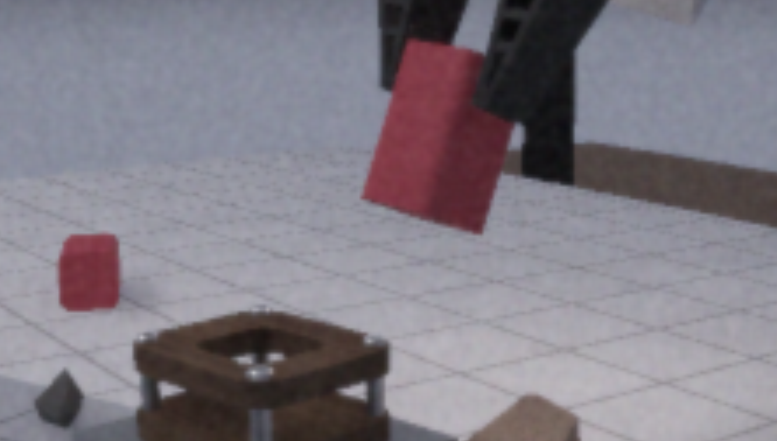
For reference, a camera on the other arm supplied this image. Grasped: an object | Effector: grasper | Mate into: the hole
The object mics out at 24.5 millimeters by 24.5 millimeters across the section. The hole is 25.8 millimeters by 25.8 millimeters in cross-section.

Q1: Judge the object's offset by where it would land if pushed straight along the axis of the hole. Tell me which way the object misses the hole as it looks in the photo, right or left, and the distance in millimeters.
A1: Right, 39.6 millimeters

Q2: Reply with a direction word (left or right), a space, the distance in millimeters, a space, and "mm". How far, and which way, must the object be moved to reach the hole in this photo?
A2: left 39.6 mm

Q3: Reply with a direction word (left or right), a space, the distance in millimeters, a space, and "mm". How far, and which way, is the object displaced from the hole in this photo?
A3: right 39.6 mm

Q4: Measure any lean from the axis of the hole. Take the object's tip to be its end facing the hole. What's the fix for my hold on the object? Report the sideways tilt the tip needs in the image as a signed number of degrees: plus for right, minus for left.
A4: 18°

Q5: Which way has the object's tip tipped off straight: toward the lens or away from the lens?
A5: Toward the lens, by 12°.

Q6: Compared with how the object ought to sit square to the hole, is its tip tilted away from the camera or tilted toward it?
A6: Toward it

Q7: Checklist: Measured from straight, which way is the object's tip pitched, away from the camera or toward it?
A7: The tip is pitched 12° toward the camera.
